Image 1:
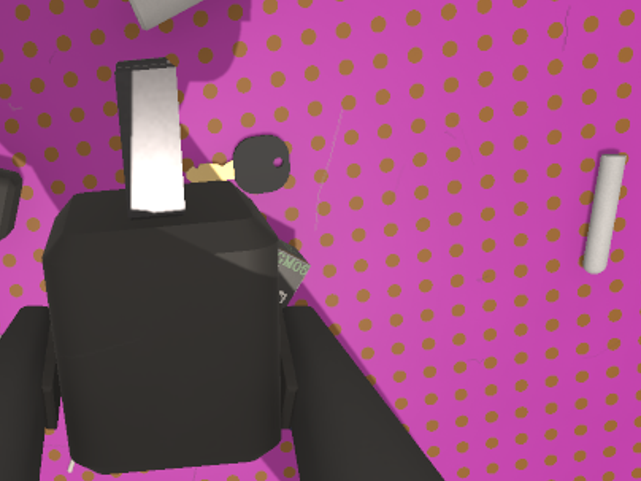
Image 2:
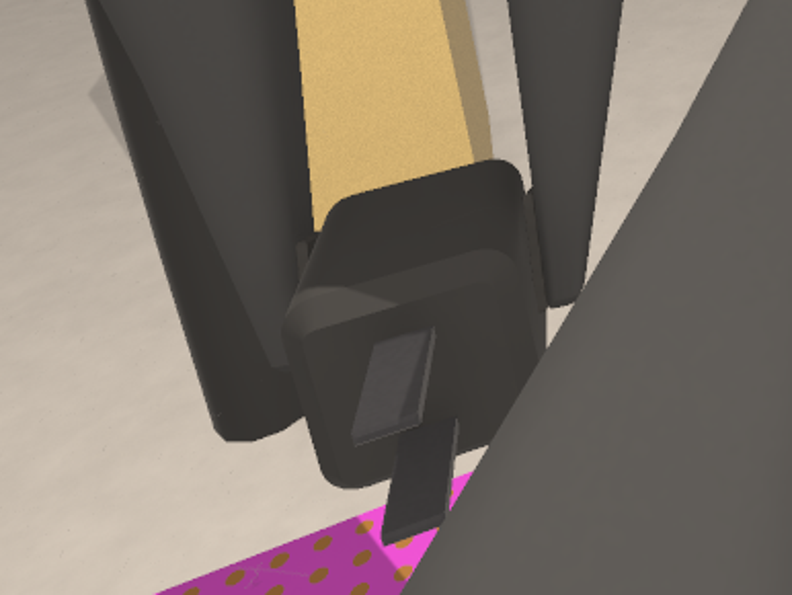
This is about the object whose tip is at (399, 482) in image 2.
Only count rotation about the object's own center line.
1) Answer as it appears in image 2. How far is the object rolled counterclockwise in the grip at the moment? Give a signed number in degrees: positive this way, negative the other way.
2
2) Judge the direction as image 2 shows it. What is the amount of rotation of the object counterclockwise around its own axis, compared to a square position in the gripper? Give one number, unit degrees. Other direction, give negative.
2
